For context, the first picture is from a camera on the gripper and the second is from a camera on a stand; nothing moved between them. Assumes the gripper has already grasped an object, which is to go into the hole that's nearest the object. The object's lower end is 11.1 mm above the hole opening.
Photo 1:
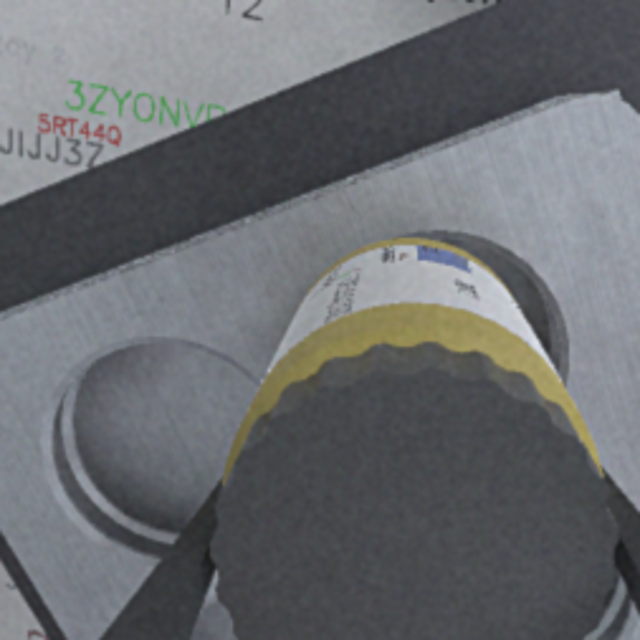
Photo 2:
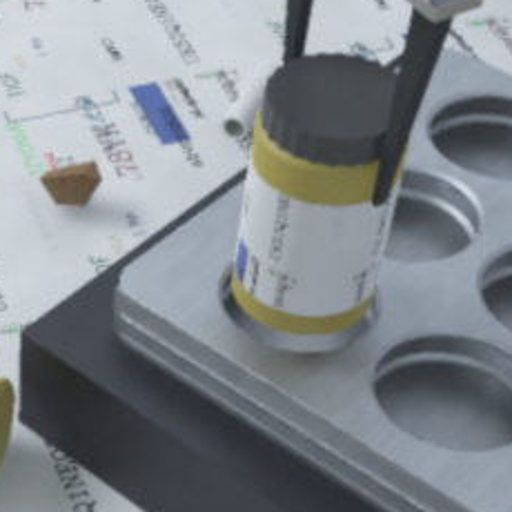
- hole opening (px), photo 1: (437,366)
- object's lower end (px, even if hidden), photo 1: (408,356)
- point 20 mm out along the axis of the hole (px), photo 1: (440,391)
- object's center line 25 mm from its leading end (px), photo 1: (409,390)
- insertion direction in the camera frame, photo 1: [0.00, -0.38, 0.92]
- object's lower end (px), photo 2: (300,291)
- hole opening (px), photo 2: (299,295)
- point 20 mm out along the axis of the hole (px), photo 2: (306,259)
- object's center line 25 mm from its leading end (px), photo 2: (310,243)
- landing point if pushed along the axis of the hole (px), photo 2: (296,311)
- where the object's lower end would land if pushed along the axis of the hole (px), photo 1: (407,343)

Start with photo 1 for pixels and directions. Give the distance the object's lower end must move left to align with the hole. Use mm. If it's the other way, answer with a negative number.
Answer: -6.5

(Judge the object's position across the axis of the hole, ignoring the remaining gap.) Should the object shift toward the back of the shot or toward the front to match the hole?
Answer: Toward the back

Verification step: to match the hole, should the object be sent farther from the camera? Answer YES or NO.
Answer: YES

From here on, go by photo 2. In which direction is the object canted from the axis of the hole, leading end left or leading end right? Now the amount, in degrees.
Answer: 0 degrees
